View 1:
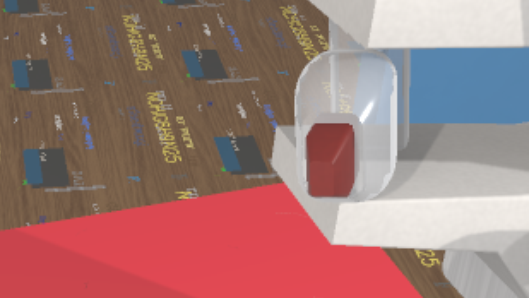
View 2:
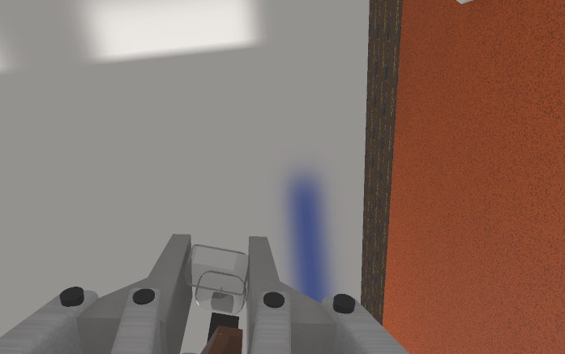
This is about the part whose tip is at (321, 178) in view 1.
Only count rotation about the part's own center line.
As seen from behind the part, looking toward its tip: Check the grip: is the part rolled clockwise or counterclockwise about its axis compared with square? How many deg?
10° clockwise
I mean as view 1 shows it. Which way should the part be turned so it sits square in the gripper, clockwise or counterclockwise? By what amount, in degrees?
10° clockwise
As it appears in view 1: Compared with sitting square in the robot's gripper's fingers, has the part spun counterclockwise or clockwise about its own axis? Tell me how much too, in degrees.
10° counterclockwise
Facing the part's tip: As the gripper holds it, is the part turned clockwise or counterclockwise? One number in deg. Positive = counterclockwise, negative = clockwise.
+10
